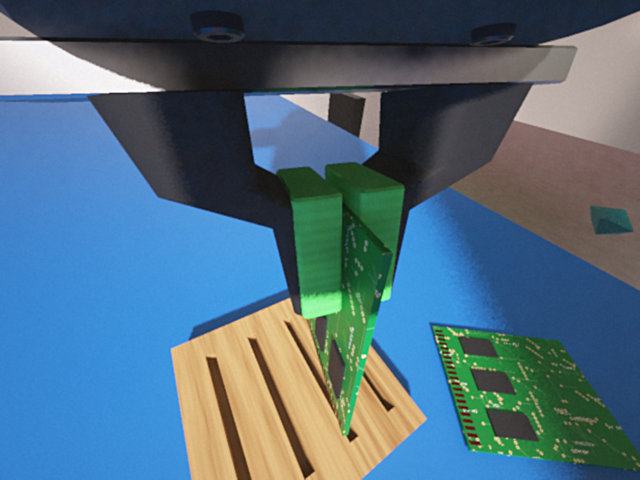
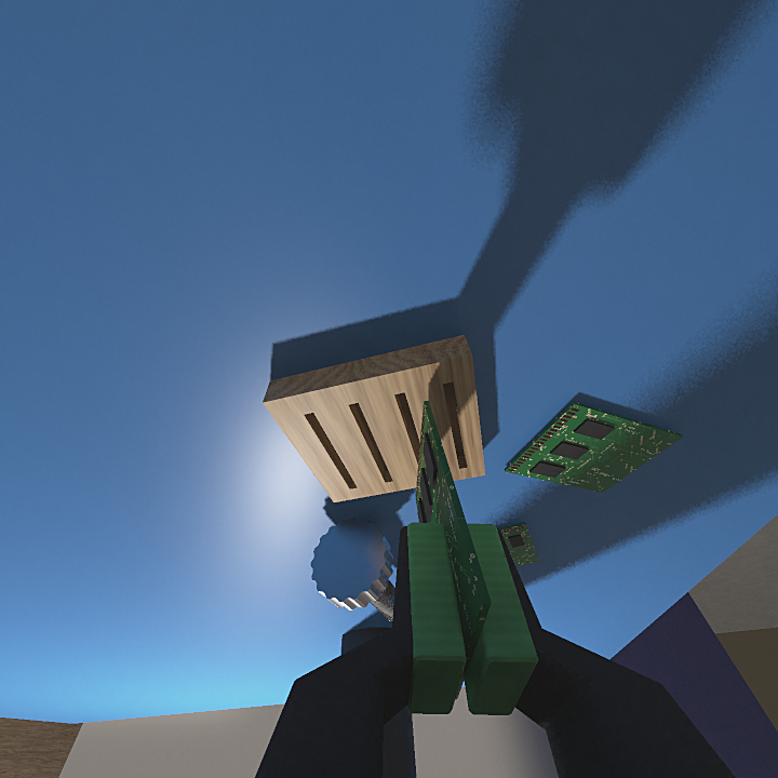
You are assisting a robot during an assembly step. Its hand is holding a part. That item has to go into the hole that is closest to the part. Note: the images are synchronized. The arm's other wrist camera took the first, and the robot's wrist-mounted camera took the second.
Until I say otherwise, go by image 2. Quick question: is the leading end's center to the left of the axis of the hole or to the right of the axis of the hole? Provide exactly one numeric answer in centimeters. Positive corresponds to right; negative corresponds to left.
0.17
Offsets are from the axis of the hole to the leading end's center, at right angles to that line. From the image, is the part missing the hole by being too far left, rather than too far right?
No
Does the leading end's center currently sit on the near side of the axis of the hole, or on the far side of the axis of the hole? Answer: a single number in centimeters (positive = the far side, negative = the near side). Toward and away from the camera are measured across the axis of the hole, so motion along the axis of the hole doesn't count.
0.06
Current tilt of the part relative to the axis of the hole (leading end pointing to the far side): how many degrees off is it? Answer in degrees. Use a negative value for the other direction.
9
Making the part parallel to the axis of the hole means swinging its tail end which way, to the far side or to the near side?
Far side
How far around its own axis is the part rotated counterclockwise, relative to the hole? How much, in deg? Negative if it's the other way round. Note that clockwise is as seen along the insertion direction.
-16
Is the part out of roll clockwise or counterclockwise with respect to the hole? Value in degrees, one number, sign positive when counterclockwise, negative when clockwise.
-16
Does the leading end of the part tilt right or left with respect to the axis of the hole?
Left
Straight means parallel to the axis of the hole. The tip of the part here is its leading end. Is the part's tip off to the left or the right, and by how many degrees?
The left, 3°
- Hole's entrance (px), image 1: (314,368)
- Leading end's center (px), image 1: (321,360)
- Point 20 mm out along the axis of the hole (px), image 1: (319,340)
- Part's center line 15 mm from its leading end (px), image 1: (324,330)
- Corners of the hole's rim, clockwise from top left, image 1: (282,320), (290,316), (358,436), (349,443)
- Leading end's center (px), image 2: (421,454)
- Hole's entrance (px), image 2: (414,439)
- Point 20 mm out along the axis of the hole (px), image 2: (421,489)
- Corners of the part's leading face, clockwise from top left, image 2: (423,401), (428,401), (419,496), (415,497)
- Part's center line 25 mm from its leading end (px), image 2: (435,516)
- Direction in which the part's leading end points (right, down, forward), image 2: [-0.08, -0.54, 0.84]
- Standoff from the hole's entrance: 0.62 cm
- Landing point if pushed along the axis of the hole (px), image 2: (419,440)
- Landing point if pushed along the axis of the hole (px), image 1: (319,368)
